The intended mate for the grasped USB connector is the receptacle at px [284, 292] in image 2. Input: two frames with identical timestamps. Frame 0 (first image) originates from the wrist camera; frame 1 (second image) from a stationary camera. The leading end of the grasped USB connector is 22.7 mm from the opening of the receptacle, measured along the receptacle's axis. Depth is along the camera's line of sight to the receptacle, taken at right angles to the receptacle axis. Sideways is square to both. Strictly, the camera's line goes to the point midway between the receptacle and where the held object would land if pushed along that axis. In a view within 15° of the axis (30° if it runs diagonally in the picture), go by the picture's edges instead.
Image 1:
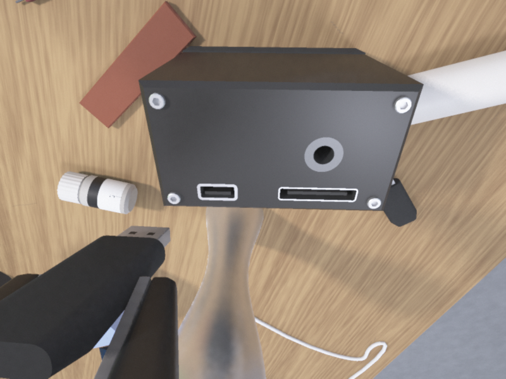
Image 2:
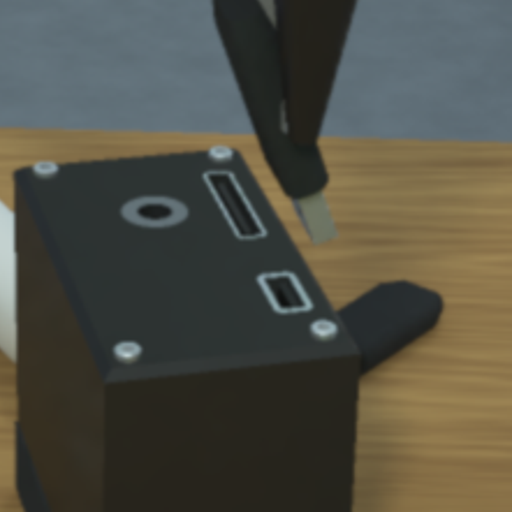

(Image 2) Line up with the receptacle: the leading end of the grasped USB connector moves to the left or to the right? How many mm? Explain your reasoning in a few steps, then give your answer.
Tip at (316, 224), receptacle at (284, 292)
Gap along the axis ≈ 22.7 mm
Pushed straight in, it lands at (311, 337)
Its miss has a component of 28.9 px to the right
Scale that way ≈ 5.52 px/mm
Offset = 28.9 / 5.52 = 5.2 mm
Answer: left, 5.2 mm
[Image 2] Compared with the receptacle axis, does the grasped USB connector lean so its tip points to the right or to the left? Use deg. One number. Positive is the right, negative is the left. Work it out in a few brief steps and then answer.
Tip at (316, 224)
30 mm back along its center line: (267, 86)
If it were straight, that would be at (324, 67)
The difference has a component of 55.6 px to the left
At about 5.94 px/mm, that's 55.6 / 5.94 = 9.4 mm
Its back end leans asin(9.4 / 30) = 18° that way, so its tip points to the right
Answer: 18
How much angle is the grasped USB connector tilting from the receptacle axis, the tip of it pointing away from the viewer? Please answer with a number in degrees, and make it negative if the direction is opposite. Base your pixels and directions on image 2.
9
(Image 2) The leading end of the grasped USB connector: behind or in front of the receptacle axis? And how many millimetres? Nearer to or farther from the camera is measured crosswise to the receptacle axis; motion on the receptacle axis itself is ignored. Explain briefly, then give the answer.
Image 2: tip at (316, 224), receptacle at (284, 292)
Image 1: tip at (151, 233), receptacle at (217, 192)
Let g be the gap along the axis, d the offset away from image 2's camera, and s the offset to the right in image 2
s ≈ 5.2 mm
In image 2 it looks 12.1 mm out along the axis: 0.88 g + 0.48 d = 12.1
In image 1 it looks -16.5 mm across the axis (right is positive): 1.0 d - 0.05 s = -16.5
Solving: g = 22.6 mm, d = -16.2 mm
Answer: in front, 16.2 mm
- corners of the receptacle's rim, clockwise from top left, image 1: (199, 186), (234, 186), (234, 198), (201, 197)
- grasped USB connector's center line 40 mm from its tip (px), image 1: (47, 322)
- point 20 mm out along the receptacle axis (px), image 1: (208, 228)
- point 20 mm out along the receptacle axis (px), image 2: (288, 195)
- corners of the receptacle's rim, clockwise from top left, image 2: (262, 277), (288, 275), (307, 307), (280, 310)
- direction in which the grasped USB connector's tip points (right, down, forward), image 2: [0.26, 0.76, 0.60]
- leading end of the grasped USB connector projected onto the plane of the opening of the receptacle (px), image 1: (171, 191)
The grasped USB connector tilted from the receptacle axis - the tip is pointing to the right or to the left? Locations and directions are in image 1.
right
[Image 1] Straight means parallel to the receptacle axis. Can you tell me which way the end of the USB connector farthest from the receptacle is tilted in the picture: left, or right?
Left
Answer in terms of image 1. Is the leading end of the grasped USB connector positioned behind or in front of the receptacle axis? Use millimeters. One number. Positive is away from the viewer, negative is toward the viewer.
6.6
